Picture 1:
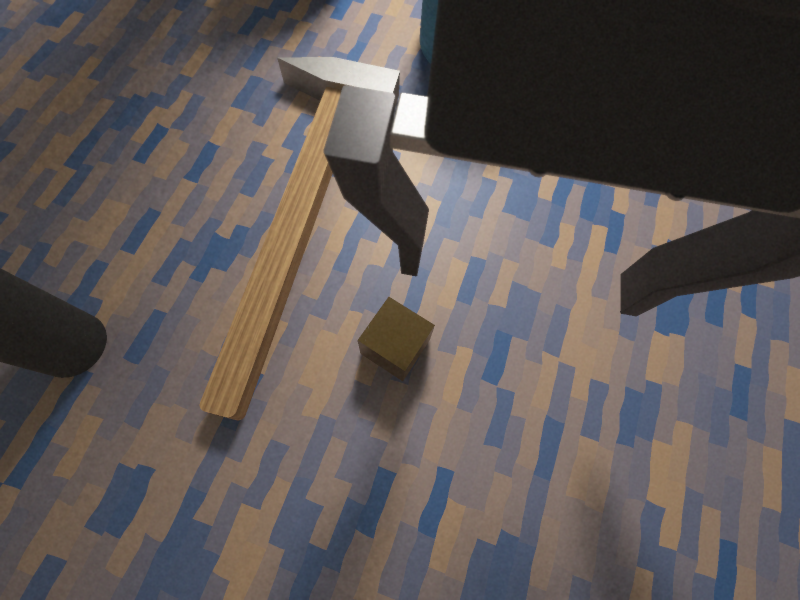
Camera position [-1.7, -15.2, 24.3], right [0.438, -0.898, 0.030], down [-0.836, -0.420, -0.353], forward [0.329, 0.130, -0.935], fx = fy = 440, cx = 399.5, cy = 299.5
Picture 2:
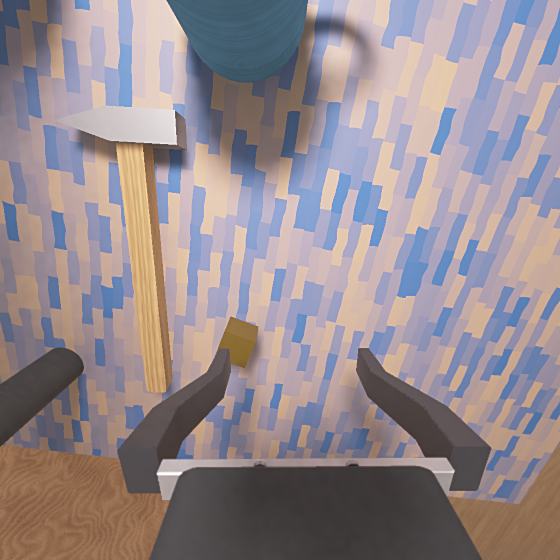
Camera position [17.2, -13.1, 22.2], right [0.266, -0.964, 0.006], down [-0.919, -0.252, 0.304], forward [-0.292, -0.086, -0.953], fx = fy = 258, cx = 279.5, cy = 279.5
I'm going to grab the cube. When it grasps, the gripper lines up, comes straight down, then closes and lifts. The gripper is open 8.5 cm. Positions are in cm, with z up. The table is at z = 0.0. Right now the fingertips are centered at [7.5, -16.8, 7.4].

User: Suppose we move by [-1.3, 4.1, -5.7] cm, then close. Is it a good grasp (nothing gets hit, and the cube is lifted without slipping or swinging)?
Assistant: No.

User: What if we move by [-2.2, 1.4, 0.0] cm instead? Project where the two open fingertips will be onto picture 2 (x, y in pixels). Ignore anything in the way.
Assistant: [203, 382] and [326, 381]

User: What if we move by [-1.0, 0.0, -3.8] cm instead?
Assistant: [236, 343] and [339, 342]

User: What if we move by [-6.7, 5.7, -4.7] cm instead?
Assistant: [161, 376] and [256, 375]

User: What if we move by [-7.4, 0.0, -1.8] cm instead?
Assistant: [215, 422] and [318, 421]

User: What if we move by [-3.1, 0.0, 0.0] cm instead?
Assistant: [221, 397] and [341, 396]

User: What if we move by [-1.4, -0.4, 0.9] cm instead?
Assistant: [229, 388] and [359, 387]

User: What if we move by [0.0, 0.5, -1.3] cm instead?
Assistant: [226, 348] and [345, 347]
